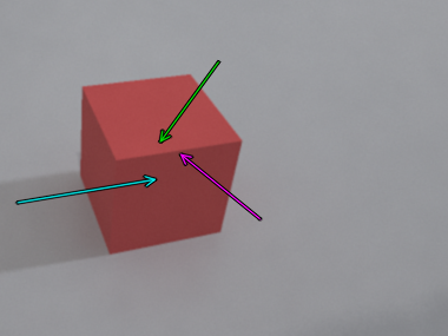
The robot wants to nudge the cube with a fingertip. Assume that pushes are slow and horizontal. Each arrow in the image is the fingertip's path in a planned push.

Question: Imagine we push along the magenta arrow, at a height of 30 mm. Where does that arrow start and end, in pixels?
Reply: From (260, 218) to (181, 154)

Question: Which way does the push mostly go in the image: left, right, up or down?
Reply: left

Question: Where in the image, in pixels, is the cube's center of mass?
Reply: (152, 160)

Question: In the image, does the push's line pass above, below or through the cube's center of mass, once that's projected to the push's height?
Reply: Through it

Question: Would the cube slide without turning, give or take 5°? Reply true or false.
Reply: true
